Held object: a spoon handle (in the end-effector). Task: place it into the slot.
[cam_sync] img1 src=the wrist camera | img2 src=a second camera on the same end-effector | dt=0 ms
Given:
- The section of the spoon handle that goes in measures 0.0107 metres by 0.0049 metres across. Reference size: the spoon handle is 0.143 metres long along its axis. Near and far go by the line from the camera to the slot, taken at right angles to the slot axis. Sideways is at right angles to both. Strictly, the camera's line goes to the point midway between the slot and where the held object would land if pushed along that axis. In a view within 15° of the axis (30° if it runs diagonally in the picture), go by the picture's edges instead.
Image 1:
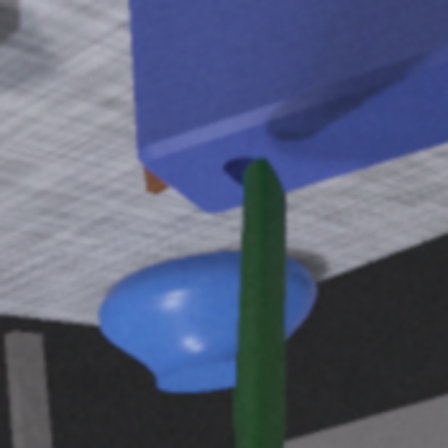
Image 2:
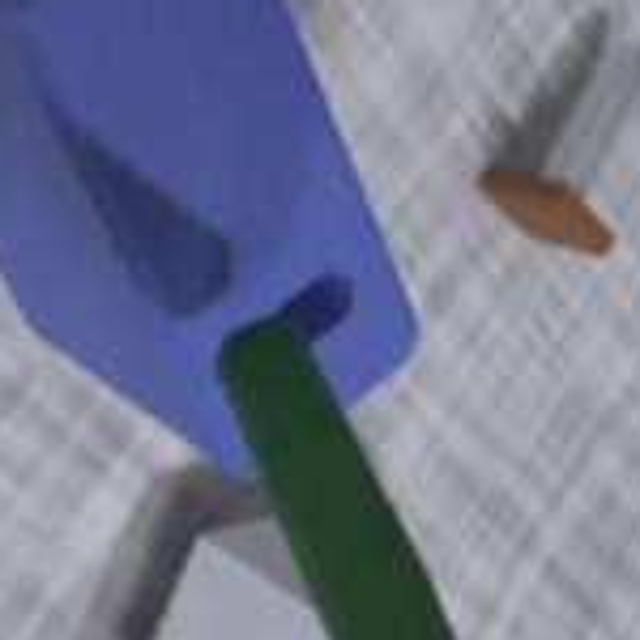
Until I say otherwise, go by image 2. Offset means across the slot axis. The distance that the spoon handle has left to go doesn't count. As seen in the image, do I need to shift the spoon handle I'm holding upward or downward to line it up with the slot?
upward
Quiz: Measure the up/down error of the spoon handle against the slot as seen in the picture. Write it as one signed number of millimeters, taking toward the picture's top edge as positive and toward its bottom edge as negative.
-5 mm
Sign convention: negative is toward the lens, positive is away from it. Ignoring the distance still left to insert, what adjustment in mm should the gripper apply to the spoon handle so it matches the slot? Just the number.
12
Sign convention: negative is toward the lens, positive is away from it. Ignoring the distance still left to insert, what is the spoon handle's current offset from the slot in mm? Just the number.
-12
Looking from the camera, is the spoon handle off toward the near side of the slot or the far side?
Near side
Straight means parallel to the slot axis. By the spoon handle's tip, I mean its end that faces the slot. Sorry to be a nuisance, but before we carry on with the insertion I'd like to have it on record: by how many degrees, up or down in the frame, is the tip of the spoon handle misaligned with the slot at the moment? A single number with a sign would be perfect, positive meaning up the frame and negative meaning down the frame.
+16°
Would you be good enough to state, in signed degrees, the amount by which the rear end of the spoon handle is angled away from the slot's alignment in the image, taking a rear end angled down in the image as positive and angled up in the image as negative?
+16°
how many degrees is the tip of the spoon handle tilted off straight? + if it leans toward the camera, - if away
-12°
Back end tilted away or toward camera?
toward
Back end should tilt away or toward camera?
away
